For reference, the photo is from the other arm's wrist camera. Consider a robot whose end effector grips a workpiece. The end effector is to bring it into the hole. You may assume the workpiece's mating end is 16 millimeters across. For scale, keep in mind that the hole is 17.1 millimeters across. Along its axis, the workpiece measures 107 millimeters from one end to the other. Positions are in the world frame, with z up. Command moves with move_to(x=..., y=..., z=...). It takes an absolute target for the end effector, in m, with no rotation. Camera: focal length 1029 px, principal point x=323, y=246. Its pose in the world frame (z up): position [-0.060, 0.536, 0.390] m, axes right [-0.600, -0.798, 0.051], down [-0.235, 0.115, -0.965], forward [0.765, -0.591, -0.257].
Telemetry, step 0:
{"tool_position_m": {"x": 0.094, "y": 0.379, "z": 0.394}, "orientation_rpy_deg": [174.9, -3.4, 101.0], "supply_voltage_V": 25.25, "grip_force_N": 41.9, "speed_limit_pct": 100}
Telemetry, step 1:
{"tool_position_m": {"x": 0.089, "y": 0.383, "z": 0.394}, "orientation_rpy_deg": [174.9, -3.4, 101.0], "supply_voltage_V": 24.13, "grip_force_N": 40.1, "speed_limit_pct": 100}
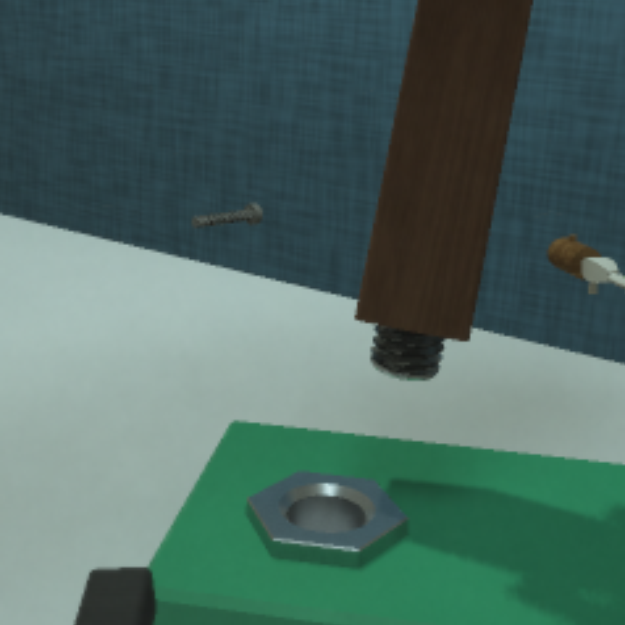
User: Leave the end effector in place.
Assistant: move_to(x=0.089, y=0.383, z=0.394)
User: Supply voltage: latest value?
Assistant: 24.13 V
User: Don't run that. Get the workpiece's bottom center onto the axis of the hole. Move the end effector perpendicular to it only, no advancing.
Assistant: move_to(x=0.087, y=0.404, z=0.394)
